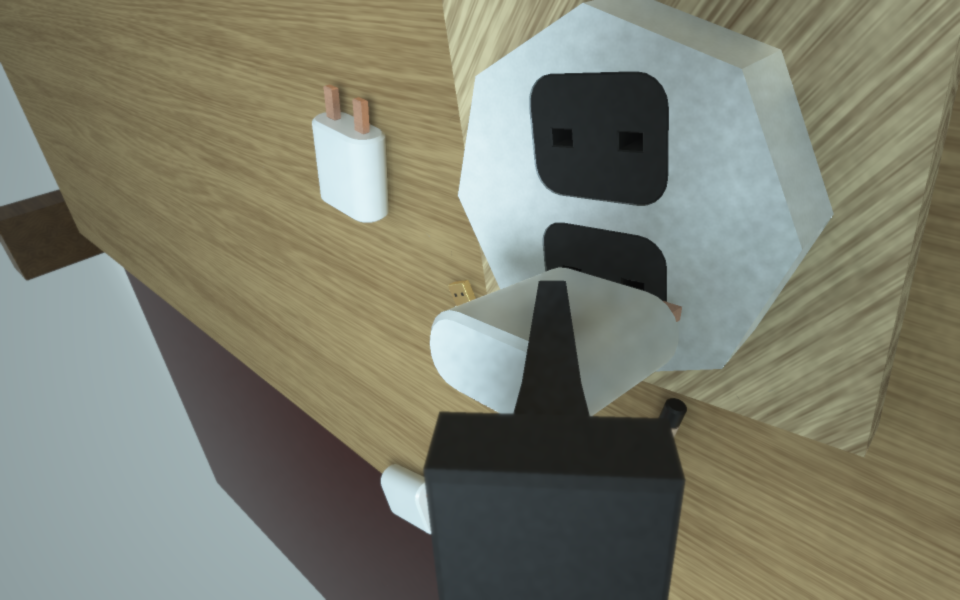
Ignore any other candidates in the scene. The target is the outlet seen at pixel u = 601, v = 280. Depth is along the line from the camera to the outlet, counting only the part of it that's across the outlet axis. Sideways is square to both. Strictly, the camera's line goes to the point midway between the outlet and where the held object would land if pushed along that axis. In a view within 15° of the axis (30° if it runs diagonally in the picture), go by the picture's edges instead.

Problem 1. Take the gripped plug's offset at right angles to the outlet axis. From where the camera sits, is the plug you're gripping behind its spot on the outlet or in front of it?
In front
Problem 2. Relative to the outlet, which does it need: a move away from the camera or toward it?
away
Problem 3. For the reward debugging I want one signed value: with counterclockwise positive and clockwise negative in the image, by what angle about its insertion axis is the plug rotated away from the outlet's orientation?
-3°
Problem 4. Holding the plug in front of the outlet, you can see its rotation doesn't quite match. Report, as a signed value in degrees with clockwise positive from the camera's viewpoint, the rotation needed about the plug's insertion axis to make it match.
-3 degrees
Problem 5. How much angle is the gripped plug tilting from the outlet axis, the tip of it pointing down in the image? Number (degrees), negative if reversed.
8
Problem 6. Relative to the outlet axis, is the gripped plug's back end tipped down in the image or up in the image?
up
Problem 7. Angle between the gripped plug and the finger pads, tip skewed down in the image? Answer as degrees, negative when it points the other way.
5
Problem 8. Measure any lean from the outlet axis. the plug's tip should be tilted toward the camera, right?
yes
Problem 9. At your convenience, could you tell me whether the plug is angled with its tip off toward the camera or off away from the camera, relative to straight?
Away
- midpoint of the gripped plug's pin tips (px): [635, 298]
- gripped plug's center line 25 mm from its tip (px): [585, 324]
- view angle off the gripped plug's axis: 35°
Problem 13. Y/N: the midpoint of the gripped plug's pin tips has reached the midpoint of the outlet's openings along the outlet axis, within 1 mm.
no
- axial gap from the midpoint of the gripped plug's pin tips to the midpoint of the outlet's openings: 6.8 mm
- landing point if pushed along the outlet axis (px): [647, 288]
